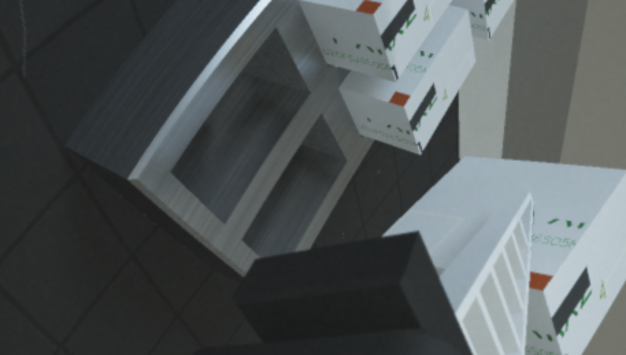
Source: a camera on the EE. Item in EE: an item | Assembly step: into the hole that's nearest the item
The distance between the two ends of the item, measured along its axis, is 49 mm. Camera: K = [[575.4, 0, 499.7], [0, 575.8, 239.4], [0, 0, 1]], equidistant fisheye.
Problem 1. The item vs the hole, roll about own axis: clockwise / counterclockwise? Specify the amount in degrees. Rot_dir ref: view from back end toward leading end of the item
Clockwise, 21°
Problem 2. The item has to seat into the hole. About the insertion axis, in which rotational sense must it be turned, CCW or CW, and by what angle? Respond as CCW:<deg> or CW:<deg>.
CCW:21
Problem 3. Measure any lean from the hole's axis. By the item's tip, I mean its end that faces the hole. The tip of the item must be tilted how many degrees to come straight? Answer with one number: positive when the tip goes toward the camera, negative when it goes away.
+23°
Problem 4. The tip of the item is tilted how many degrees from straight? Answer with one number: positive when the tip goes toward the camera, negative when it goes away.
-23°
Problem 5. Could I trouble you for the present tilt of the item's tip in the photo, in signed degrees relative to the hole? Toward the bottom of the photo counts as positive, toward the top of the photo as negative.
+8°
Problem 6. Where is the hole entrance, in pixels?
[299, 196]
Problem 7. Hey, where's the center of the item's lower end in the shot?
[435, 238]
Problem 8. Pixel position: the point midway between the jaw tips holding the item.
[537, 251]
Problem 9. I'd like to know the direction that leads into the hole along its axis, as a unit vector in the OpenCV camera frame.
[-0.91, -0.34, 0.22]
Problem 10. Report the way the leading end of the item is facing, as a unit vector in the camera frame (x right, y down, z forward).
[-0.81, -0.14, 0.56]
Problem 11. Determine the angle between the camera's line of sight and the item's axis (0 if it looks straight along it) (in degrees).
49°
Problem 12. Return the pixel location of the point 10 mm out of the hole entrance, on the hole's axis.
[325, 207]
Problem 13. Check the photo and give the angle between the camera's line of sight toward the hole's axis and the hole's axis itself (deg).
57°
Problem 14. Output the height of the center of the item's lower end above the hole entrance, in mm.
45.6 mm
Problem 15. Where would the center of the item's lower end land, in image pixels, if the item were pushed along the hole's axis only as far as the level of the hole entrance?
[303, 186]
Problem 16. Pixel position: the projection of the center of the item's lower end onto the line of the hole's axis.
[430, 249]
